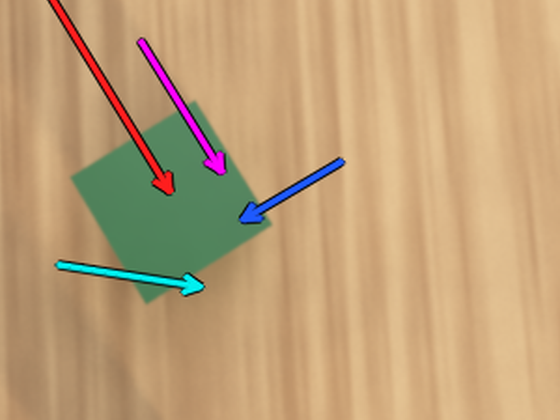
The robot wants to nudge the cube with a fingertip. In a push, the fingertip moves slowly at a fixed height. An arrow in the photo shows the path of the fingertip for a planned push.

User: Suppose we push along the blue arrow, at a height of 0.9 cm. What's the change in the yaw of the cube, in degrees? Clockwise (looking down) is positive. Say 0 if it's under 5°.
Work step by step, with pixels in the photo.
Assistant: The push goes from (341, 161) to (243, 219).
In the photo, it goes mostly left.
The center of mass is at (175, 200).
The push's line passes below the center of mass.
Pushing left, below the center of mass, turns it clockwise.
Answer: 29
